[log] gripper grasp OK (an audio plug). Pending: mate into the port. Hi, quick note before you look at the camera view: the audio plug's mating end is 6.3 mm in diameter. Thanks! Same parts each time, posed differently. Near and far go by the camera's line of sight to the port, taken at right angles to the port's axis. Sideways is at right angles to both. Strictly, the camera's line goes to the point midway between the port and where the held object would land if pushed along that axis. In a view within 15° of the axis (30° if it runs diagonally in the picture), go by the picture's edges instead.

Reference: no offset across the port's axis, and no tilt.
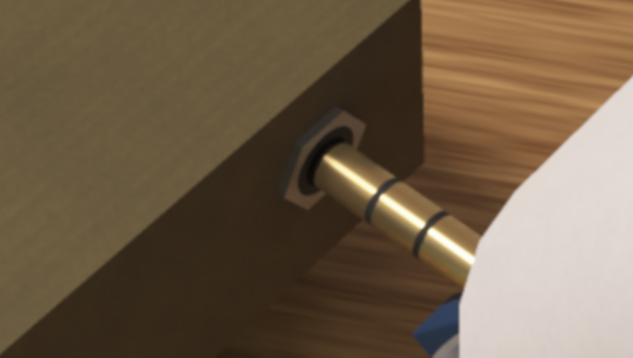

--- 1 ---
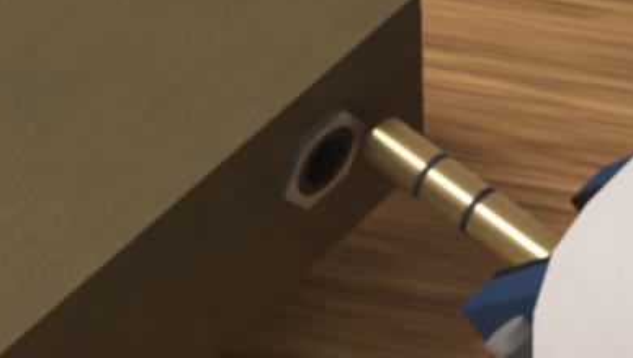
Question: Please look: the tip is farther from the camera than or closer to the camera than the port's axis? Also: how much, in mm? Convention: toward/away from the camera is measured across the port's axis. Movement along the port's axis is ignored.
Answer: farther, 5.1 mm
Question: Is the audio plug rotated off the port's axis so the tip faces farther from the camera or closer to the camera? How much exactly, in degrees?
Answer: closer, 1°
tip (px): (375, 135)
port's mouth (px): (325, 160)
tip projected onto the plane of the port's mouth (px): (368, 130)

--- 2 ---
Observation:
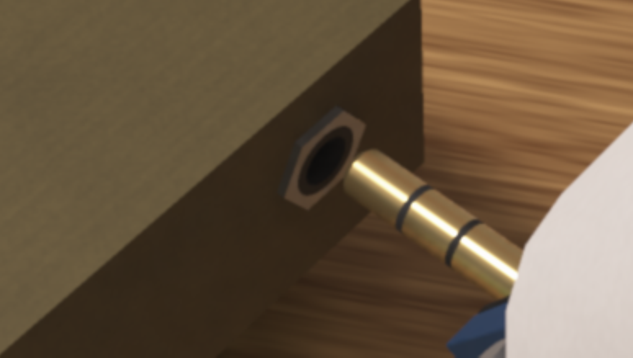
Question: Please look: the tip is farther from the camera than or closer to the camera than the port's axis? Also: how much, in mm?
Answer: closer, 2.8 mm
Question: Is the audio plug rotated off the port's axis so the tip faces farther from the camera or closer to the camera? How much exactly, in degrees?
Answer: 0°
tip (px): (356, 167)
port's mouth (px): (325, 160)
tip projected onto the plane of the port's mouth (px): (323, 145)

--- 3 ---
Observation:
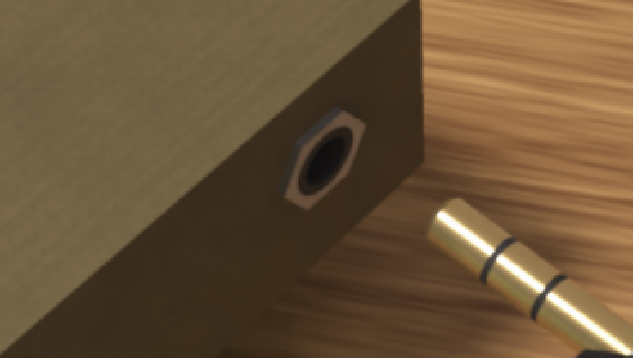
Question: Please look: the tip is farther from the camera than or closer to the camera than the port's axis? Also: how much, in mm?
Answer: farther, 1.2 mm
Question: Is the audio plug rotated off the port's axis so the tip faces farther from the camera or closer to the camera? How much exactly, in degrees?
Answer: closer, 3°
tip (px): (438, 216)
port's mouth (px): (325, 160)
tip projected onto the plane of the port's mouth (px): (340, 147)

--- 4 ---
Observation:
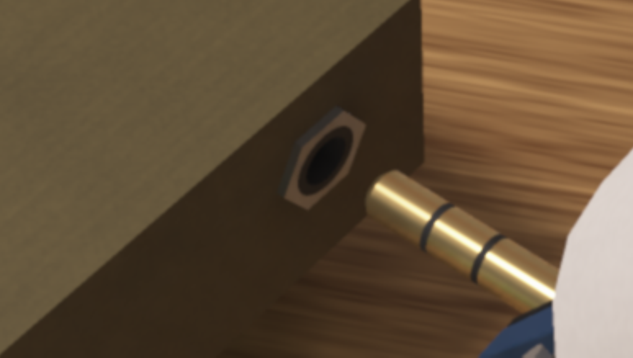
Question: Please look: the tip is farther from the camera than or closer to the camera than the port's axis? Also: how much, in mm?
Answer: closer, 1.1 mm
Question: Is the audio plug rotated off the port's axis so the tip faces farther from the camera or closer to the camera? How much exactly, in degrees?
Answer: farther, 1°
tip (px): (377, 190)
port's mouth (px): (325, 160)
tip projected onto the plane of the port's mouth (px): (325, 153)

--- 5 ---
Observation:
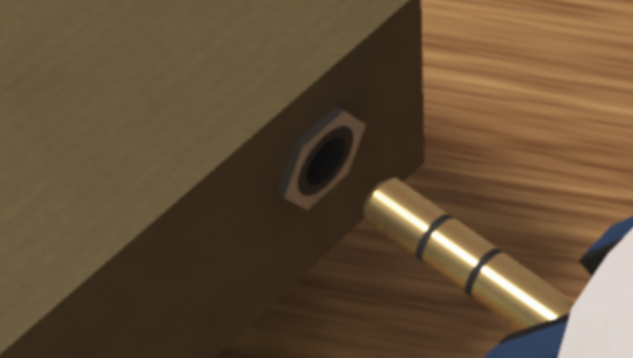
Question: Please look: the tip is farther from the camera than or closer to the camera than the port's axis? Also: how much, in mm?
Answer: farther, 0.1 mm
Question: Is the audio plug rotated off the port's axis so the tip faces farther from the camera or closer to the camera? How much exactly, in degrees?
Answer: 0°
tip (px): (376, 197)
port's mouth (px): (325, 160)
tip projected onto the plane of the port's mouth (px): (325, 161)

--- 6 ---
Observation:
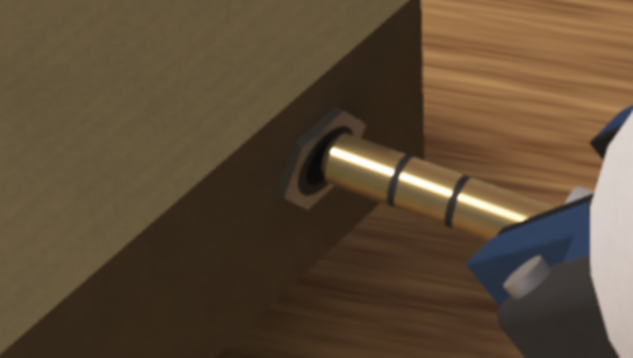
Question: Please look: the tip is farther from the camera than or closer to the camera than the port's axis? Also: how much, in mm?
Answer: closer, 1.4 mm
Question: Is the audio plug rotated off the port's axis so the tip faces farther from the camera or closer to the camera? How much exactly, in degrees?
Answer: closer, 7°
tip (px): (330, 155)
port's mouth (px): (325, 160)
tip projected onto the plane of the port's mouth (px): (325, 152)
